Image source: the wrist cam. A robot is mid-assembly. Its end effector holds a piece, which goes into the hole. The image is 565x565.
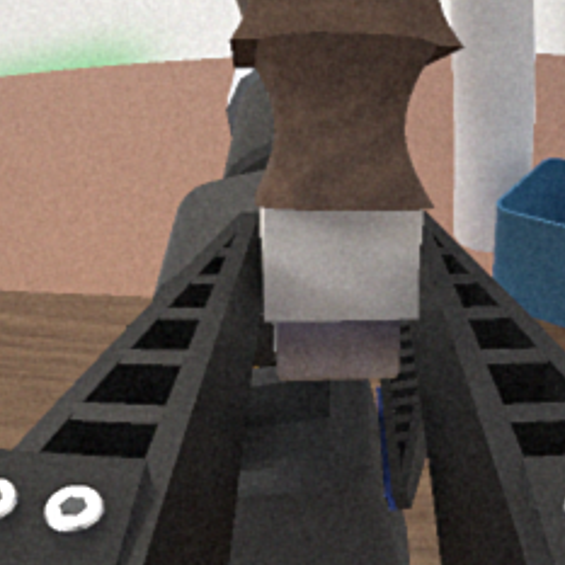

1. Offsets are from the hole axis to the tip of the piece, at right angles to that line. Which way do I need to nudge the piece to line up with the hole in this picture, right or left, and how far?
Left, 16.3 mm
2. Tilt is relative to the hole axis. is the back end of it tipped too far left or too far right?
right
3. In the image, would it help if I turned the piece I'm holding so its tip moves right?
Yes
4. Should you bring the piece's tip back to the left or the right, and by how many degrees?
The right, 18°
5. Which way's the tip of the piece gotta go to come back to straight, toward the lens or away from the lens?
Away
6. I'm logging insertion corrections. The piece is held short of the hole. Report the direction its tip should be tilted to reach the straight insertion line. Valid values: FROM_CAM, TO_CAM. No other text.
FROM_CAM
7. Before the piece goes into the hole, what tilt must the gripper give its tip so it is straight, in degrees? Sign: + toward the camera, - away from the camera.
-20°
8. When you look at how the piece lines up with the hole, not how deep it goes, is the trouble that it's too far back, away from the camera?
Yes
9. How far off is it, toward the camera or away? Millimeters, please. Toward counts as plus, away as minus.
-1.8 mm
